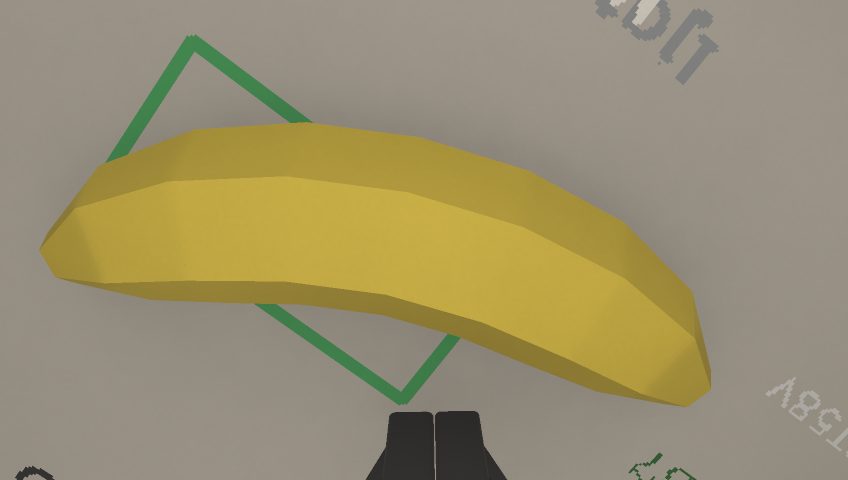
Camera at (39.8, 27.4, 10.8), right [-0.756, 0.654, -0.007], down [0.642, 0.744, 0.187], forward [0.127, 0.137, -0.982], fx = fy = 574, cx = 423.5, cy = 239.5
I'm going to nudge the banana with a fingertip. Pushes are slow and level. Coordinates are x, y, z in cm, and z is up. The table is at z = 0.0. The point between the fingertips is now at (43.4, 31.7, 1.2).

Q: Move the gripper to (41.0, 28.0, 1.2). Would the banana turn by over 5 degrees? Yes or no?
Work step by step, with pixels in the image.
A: The push goes from (434, 442) to (398, 206).
In the image, it goes mostly up.
The center of mass is at (395, 253).
The push's line passes right of the center of mass.
Pushing up, right of the center of mass, turns it counterclockwise.
Answer: Yes
